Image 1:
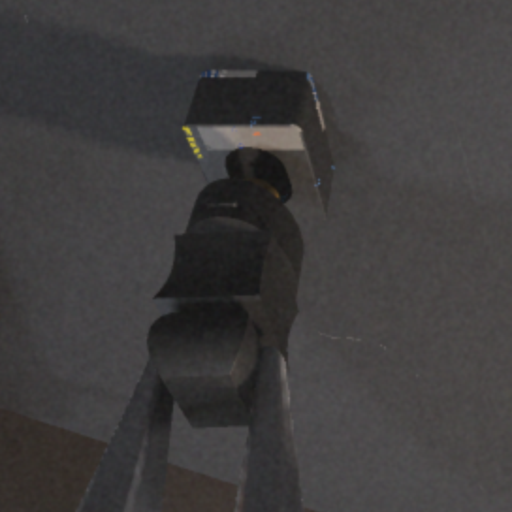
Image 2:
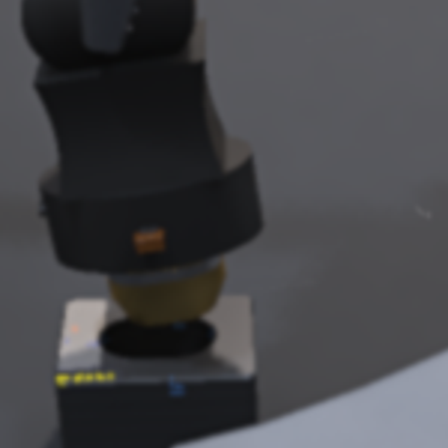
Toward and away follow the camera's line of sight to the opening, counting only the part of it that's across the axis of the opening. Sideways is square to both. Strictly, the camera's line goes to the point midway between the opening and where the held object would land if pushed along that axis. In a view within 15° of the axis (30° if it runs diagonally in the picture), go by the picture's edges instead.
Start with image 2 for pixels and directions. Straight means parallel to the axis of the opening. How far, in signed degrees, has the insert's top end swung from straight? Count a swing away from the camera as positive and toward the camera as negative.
+3.2°

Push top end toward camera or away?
toward

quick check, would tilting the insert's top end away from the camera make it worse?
yes

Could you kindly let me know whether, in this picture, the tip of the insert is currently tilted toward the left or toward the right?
The tip is tilted toward the right.

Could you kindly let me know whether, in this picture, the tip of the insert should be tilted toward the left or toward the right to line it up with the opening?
The tip should be tilted toward the left.

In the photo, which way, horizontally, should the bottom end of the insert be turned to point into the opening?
Left

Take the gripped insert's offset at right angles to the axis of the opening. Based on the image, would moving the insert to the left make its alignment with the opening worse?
No

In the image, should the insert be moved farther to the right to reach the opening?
No

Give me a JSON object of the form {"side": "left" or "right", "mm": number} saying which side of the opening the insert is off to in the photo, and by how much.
{"side": "right", "mm": 2.5}
